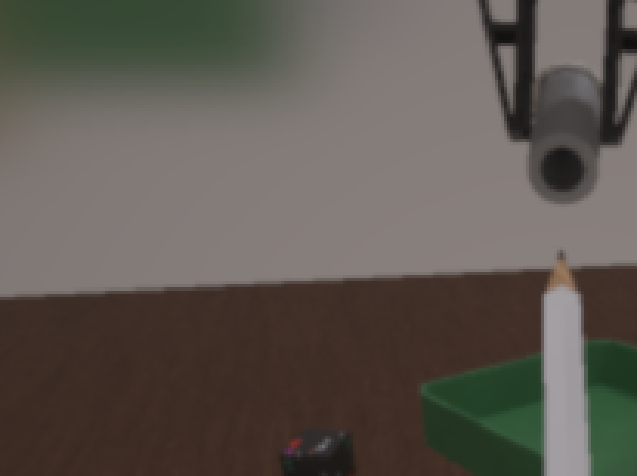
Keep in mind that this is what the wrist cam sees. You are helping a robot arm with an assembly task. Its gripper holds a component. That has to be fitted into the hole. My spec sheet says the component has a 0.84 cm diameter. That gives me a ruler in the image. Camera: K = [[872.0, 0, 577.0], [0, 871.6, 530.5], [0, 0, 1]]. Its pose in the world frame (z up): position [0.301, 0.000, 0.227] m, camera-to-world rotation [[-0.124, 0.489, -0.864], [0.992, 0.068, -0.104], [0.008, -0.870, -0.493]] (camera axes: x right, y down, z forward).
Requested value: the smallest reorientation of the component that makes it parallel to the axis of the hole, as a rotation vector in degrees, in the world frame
[-1, -1, -3]
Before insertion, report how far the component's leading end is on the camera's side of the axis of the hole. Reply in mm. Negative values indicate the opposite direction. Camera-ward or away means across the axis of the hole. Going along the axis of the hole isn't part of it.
-13.4
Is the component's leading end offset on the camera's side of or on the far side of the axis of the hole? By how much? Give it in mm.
13.4 mm to the far side
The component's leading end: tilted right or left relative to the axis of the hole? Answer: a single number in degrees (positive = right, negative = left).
-3
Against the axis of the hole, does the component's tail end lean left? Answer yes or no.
No
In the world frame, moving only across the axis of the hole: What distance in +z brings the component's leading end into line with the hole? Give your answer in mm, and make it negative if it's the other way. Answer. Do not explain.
+12.8
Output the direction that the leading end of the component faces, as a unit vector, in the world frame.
[-0.94, -0.15, 0.32]
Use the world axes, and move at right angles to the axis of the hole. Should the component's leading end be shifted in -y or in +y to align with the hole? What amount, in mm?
0.6 mm +y
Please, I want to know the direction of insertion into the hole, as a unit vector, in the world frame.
[-0.95, -0.10, 0.30]
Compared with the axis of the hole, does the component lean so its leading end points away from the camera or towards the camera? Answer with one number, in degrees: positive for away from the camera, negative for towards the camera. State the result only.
-1
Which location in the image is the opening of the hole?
(562, 170)
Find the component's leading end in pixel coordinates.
(560, 251)
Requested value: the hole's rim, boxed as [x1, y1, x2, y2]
[540, 147, 585, 192]
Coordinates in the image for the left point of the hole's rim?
(540, 168)
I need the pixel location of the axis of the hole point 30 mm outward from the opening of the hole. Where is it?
(557, 238)
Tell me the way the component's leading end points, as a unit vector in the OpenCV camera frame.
[-0.03, -0.75, 0.67]
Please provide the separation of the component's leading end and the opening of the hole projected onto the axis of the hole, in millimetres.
10.8
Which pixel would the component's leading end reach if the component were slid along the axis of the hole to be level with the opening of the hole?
(562, 227)
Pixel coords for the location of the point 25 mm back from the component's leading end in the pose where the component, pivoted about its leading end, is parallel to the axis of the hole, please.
(556, 314)
